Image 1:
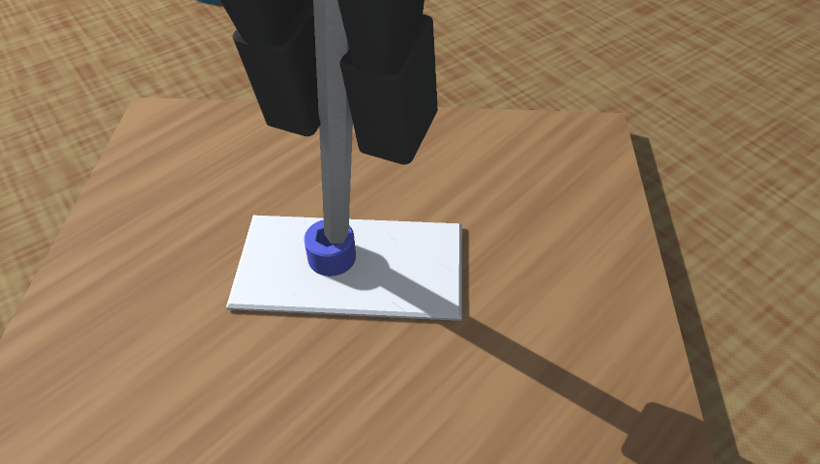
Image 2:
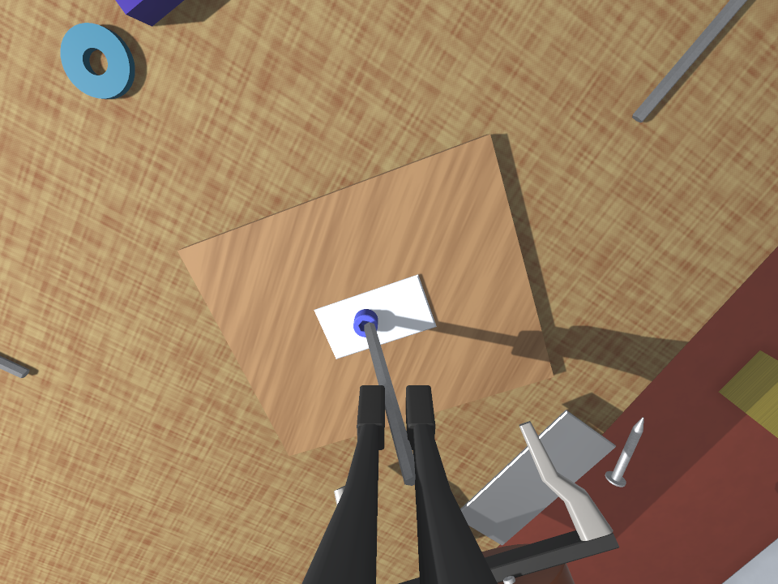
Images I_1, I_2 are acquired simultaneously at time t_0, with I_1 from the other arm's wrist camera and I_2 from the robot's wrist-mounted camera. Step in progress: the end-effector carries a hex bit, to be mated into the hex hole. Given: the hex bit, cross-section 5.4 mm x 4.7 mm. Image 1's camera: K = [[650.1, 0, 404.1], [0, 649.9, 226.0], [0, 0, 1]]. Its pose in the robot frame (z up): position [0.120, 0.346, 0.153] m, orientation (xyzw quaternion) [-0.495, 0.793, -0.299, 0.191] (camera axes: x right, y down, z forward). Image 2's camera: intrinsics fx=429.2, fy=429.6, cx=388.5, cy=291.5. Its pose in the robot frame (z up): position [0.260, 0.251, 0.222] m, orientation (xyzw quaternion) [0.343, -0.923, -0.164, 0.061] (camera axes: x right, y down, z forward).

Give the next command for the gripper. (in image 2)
Tilt the hex bit's back end 14 deg to the left and 12 deg toward the viewer, pivoting on its leading end. Turn it 20 deg anticlockwise, as seen from its back end. Shift the hex bit 2 mm to the left and 1 mm away from the viewer. Then push it straight in.
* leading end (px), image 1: (336, 234)
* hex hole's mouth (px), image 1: (328, 236)
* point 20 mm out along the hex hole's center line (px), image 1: (319, 171)
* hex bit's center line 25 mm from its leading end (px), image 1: (336, 181)
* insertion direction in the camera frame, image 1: [0.01, 0.66, 0.75]
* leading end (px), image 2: (369, 326)
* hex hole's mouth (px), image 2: (365, 326)
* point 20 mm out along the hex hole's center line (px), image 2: (362, 346)
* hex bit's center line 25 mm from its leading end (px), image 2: (379, 363)
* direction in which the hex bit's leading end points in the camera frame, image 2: [-0.21, -0.54, 0.81]
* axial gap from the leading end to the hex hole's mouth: 1 mm
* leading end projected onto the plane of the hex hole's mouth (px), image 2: (369, 325)
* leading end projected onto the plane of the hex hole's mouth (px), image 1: (336, 236)
